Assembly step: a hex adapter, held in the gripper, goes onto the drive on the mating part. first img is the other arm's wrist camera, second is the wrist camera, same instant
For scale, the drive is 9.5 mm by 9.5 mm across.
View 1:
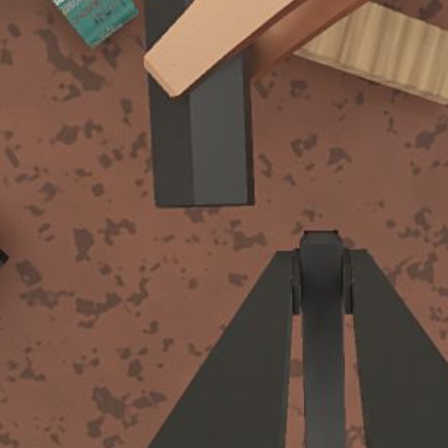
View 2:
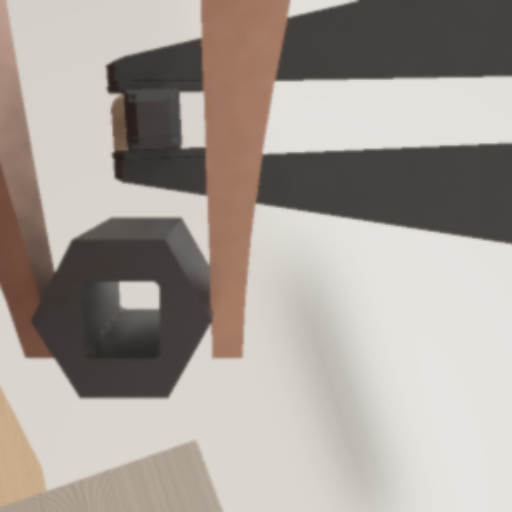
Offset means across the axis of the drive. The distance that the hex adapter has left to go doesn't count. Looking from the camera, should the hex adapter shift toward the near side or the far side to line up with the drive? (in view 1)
Near side
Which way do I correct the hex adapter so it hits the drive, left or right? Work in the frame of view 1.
right
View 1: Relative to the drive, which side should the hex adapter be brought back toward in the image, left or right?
Right
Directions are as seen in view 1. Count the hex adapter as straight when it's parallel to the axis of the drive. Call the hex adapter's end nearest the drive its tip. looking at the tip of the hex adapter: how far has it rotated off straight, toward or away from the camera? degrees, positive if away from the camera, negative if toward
-6°
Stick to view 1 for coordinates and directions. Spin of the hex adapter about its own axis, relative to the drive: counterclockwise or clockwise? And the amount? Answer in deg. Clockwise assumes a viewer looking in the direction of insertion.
Clockwise, 2 degrees
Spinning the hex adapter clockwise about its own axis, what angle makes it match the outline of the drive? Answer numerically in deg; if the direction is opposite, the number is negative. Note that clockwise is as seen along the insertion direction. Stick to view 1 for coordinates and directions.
-2
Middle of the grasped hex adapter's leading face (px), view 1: (206, 206)
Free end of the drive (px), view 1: (321, 231)
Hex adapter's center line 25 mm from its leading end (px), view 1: (201, 93)
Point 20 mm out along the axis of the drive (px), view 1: (319, 140)
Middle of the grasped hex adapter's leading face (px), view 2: (148, 279)
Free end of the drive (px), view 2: (153, 118)
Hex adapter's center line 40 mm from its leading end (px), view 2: (124, 315)
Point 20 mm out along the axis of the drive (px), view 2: (156, 113)
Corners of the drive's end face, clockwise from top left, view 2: (128, 94), (175, 92), (177, 142), (132, 144)
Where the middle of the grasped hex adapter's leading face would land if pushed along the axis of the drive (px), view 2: (147, 275)
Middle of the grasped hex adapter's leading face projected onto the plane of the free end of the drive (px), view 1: (208, 232)
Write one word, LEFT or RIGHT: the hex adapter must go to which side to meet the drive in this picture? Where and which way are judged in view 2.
RIGHT
